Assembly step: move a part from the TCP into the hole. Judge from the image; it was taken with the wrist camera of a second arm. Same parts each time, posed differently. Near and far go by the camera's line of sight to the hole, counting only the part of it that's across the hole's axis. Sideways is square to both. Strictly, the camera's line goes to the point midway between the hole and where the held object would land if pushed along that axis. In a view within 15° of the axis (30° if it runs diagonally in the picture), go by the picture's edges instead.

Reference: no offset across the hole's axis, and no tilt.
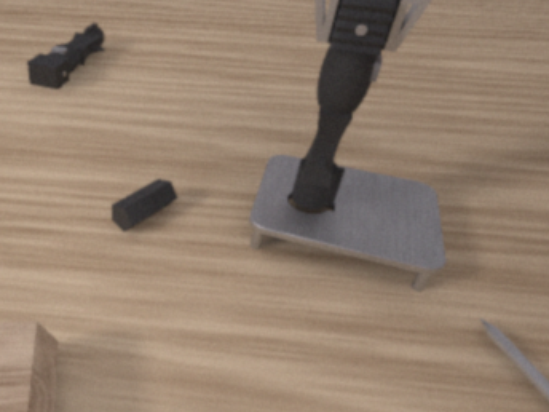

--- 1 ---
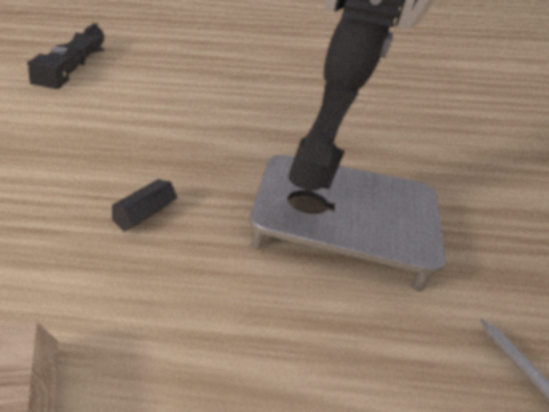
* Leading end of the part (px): [305, 181]

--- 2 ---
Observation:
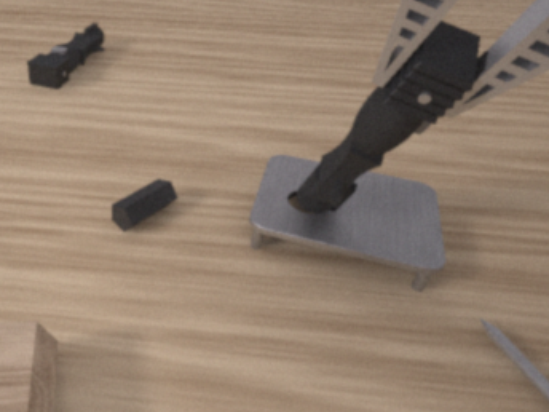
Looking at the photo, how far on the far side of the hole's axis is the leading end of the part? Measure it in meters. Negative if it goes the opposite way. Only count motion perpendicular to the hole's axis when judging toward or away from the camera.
-0.0021
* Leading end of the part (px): [313, 199]

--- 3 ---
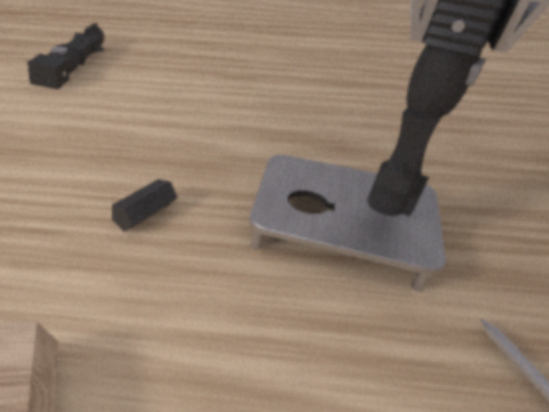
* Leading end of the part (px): [386, 205]

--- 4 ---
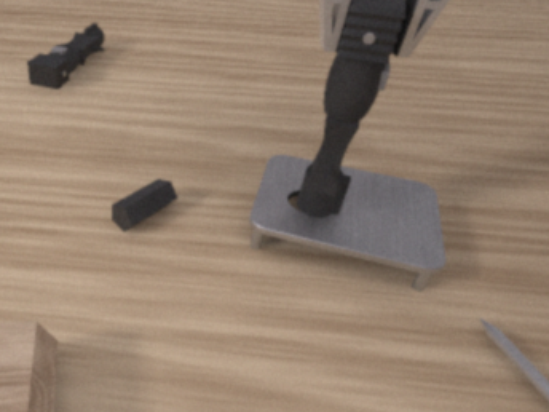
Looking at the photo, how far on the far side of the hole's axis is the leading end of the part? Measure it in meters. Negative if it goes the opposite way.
-0.0032
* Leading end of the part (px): [314, 207]

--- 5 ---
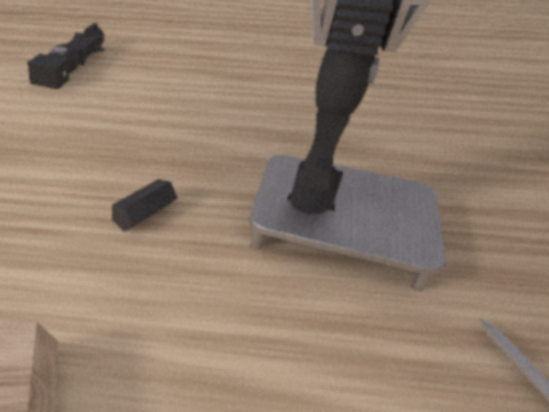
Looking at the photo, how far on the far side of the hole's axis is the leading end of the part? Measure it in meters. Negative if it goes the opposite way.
-0.0019
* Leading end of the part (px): [307, 203]

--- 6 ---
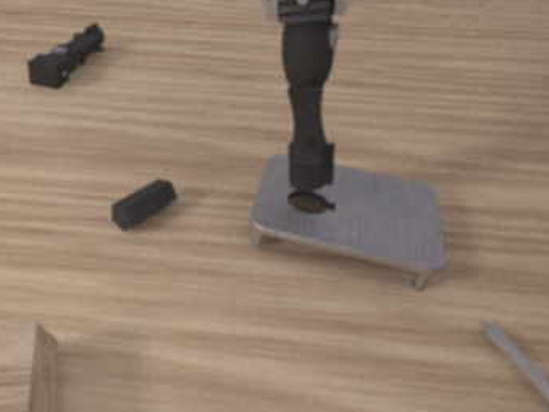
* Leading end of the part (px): [307, 182]

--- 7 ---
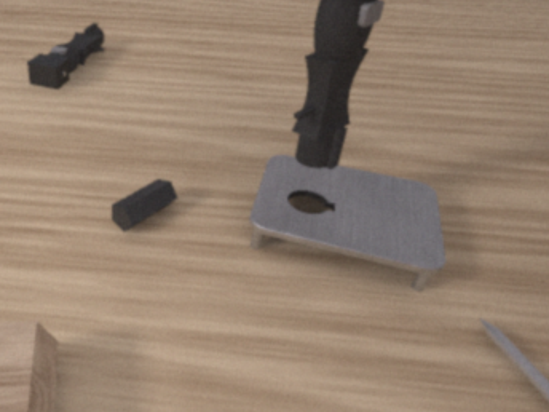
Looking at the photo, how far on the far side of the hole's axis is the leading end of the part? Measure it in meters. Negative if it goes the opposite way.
0.0025
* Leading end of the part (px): [313, 158]
